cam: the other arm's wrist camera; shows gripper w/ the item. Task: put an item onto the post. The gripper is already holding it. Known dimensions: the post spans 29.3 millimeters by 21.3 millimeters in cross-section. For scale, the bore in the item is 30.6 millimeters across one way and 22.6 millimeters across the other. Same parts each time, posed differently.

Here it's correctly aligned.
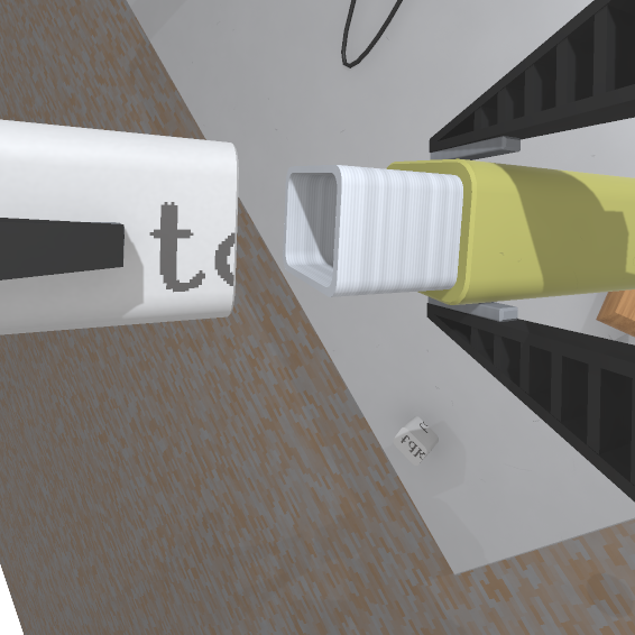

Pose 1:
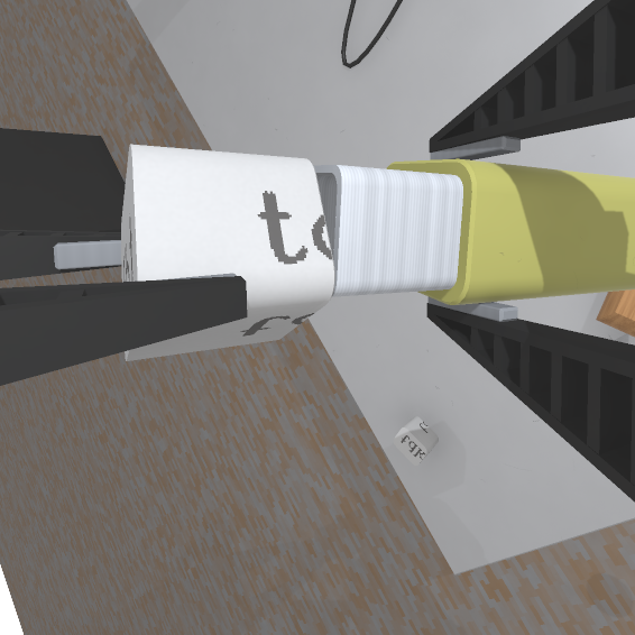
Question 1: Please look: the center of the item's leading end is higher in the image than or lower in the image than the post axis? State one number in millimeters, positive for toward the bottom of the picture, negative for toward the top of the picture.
5.7
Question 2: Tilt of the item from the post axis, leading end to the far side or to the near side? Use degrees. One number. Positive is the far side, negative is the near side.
3.3
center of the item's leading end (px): [290, 256]
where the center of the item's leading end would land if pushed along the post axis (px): [305, 255]
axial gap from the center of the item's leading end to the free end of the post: 2.9 mm

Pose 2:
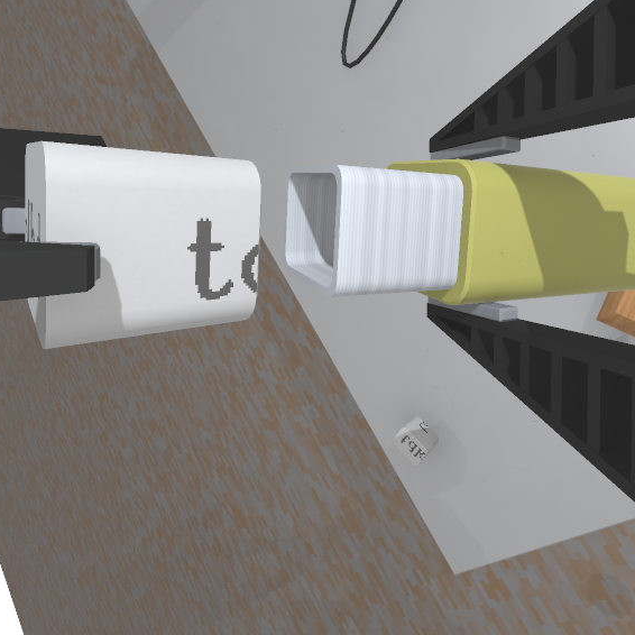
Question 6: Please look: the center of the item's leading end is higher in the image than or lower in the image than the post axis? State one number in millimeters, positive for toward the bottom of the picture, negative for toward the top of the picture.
1.4
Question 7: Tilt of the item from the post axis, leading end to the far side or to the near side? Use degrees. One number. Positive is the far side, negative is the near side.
11.8
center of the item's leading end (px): [218, 231]
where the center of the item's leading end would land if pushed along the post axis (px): [299, 232]
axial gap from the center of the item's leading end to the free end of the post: 14.7 mm

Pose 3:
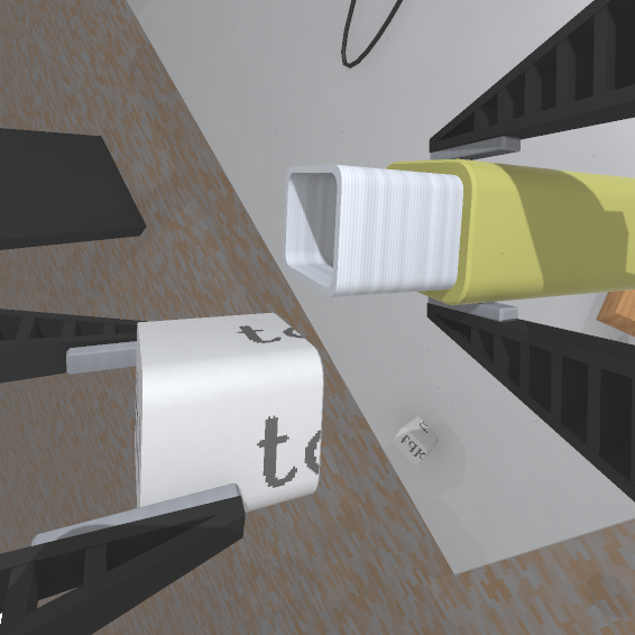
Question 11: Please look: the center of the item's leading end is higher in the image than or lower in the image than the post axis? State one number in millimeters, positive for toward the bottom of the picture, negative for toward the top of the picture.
30.5
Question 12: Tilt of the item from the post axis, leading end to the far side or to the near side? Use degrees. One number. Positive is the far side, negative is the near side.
0.5
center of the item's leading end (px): [290, 391]
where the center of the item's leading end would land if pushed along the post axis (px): [296, 390]
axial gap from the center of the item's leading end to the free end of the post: 1.1 mm

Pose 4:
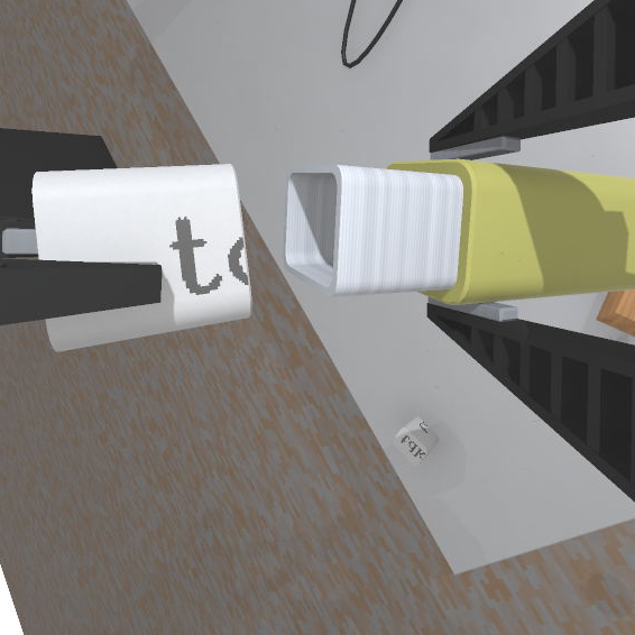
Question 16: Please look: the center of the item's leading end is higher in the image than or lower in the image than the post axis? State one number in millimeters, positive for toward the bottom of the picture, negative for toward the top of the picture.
3.7
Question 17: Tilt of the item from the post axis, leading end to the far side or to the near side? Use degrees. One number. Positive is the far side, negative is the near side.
-4.3
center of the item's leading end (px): [233, 244]
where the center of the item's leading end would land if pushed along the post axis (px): [294, 244]
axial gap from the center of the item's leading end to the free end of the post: 11.5 mm

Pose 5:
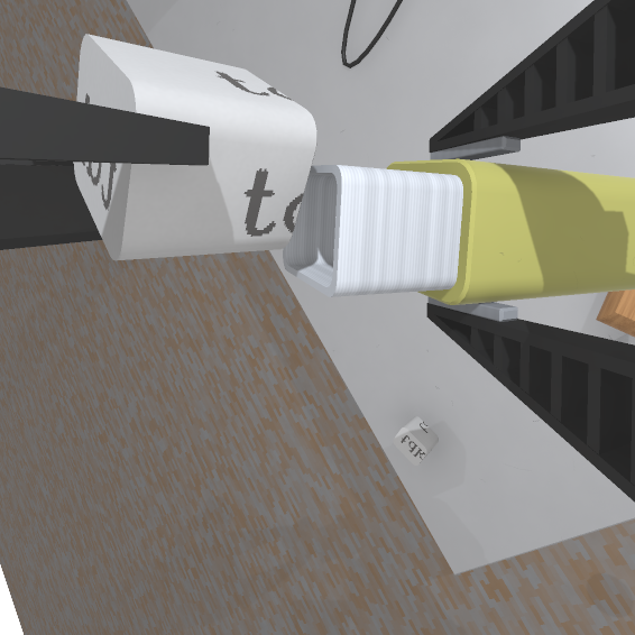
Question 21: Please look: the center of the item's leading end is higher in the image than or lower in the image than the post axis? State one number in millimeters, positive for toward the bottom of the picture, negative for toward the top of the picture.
-12.2
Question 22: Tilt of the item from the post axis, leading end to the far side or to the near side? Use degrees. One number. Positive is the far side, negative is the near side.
14.4
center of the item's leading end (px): [260, 155]
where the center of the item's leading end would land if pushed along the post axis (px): [299, 158]
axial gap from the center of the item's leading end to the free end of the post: 7.4 mm

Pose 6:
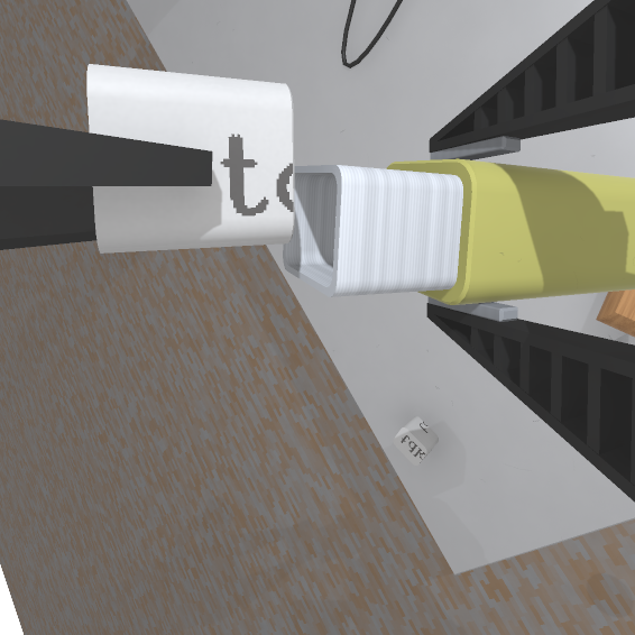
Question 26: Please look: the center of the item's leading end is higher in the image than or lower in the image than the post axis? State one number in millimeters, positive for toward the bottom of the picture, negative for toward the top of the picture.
-10.2
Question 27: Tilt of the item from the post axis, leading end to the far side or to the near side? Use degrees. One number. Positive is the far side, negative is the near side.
-3.1
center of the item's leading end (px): [271, 166]
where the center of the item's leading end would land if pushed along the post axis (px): [303, 169]
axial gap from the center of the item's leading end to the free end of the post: 6.1 mm

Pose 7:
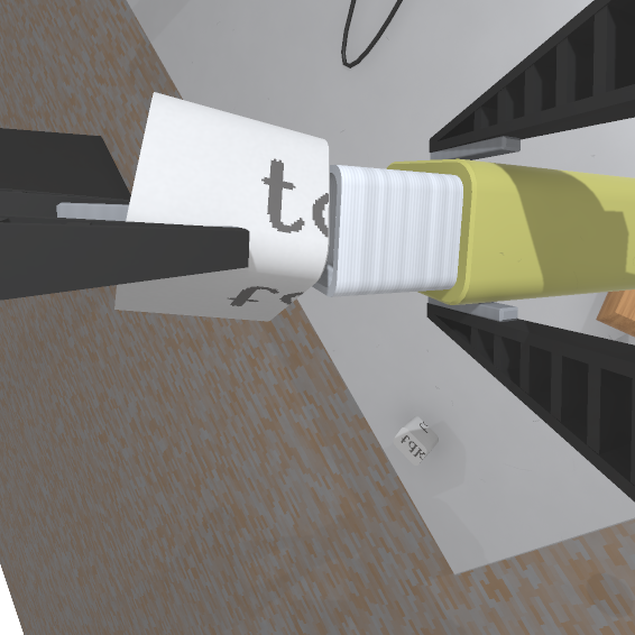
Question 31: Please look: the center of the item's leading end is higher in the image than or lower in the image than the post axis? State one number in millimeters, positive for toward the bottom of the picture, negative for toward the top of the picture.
2.2
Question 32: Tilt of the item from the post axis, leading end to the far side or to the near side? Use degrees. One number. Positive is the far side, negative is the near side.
-1.5
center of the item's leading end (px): [294, 236]
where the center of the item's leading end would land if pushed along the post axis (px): [308, 236]
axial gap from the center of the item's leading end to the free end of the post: 2.5 mm
